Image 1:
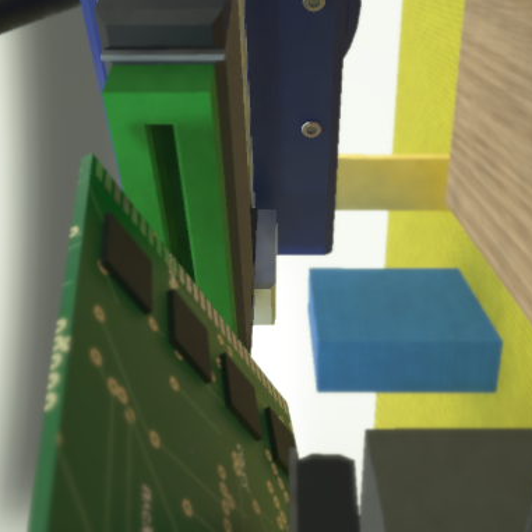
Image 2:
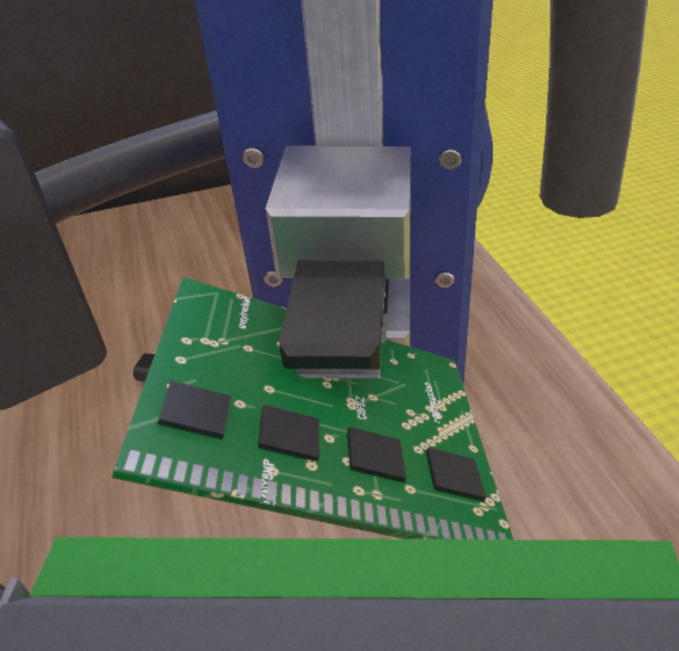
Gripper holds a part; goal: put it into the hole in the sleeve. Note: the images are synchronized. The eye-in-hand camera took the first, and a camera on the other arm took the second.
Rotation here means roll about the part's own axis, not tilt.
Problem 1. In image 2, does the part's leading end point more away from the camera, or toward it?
toward

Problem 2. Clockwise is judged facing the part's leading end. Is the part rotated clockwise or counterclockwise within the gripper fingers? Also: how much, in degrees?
clockwise, 25°

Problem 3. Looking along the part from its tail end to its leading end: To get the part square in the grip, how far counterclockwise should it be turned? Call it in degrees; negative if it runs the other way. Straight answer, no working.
-25

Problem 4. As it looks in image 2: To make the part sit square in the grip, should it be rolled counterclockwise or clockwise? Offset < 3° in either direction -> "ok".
counterclockwise
